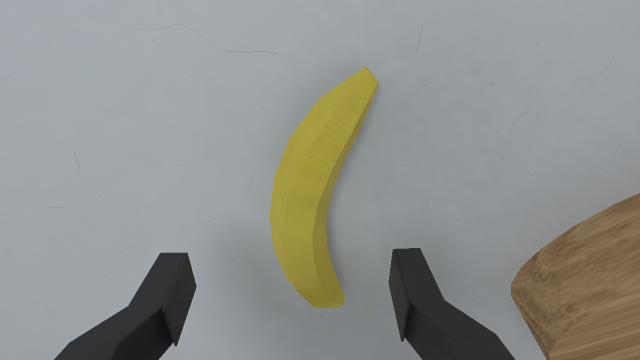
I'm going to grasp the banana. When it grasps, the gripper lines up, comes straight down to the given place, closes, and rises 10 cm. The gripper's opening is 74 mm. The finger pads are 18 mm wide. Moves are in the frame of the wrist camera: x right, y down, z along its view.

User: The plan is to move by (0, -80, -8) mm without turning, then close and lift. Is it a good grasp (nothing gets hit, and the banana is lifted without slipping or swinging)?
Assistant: No.

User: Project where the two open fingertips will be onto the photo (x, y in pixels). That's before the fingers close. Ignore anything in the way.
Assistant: (184, 48) and (393, 45)

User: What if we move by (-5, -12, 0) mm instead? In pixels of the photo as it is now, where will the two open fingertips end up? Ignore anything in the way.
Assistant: (178, 237) and (375, 234)

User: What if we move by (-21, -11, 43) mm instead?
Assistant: (179, 225) and (331, 223)
